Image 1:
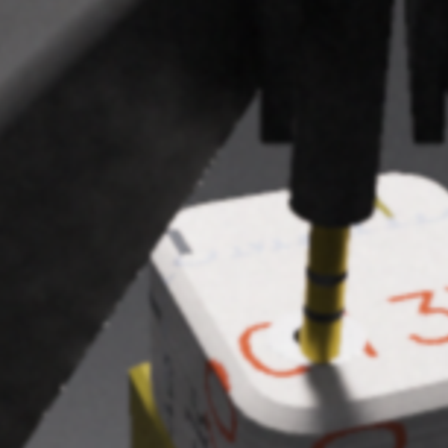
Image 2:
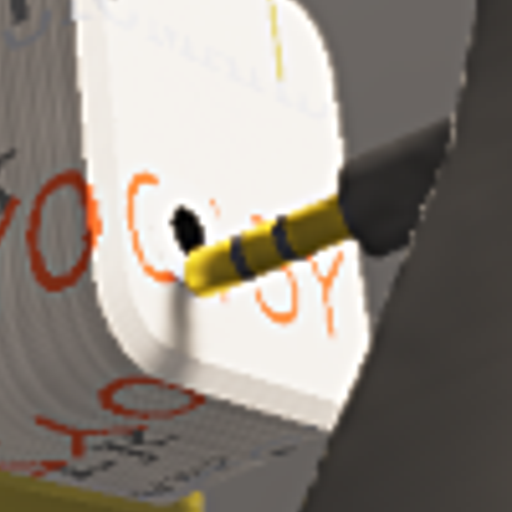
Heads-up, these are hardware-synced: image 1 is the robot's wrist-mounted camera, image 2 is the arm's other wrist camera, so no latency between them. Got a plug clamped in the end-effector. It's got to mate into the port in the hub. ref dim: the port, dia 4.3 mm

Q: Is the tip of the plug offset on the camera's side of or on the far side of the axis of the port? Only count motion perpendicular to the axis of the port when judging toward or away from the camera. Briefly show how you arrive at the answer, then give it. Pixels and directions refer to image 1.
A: Image 1: tip at (319, 355), port at (316, 337)
Image 2: tip at (193, 278), port at (188, 233)
Let g be the gap along the axis, d the offset away from image 1's camera, and s the offset to the right in image 1
s ≈ 0.3 mm
In image 1 it looks -1.5 mm out along the axis: 0.84 g + 0.55 d = -1.5
In image 2 it looks 3.0 mm across the axis (down is positive): -0.63 d + 0.77 s = 3.0
Solving: g = 1.1 mm, d = -4.4 mm
=> camera's side

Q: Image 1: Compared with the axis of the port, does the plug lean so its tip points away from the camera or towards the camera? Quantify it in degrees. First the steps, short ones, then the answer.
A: If it were straight, the plug would be seen about 56° from end-on
It's seen about 56° from end-on
Its rear end leans 56 - 56 = 0°
=> 0 degrees

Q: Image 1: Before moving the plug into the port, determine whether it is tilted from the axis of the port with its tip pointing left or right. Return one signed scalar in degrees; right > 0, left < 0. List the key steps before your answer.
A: Tip at (319, 355)
30 mm back along its center line: (346, 21)
If it were straight, that would be at (329, 20)
The difference has a component of 17.0 px right
At about 13.03 px/mm, that's 17.0 / 13.03 = 1.3 mm
Its rear end leans asin(1.3 / 30) = 2° that way, so its tip points left
=> -2
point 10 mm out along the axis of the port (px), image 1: (319, 234)
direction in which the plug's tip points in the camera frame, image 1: [-0.08, 0.94, 0.33]
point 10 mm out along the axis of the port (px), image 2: (303, 180)
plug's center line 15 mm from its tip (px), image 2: (377, 202)
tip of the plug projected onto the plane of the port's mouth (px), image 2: (181, 283)
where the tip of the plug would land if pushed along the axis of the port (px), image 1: (319, 366)
